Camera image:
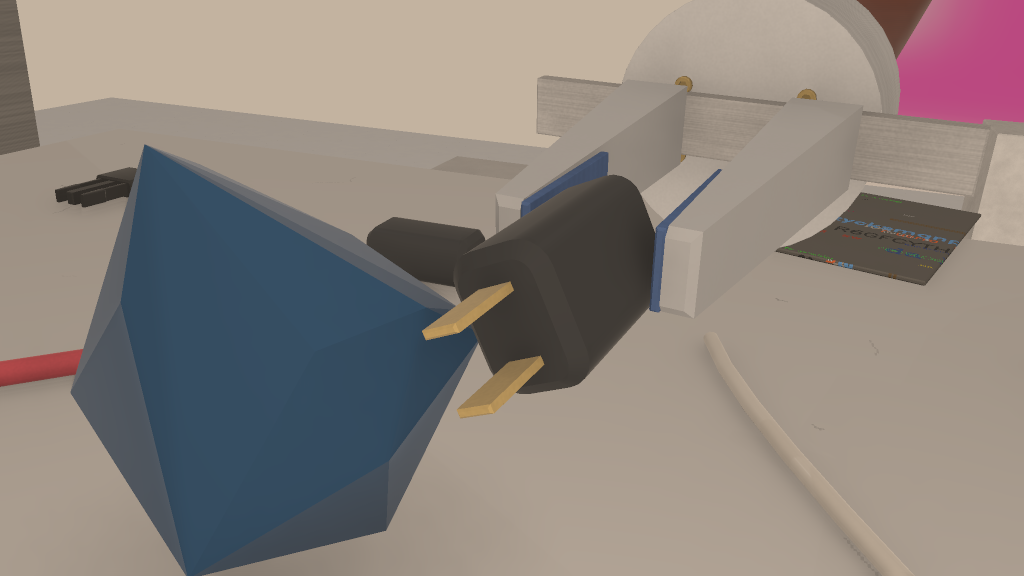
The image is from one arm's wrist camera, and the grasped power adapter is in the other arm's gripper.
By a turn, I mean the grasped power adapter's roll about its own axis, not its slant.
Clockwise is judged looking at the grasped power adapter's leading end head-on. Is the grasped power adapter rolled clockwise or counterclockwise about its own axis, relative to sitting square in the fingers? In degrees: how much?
25.6° counterclockwise
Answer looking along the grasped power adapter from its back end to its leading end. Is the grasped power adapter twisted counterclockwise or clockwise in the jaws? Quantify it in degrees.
25.6° clockwise
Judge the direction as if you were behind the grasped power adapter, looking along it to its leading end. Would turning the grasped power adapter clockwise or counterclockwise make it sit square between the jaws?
Counterclockwise
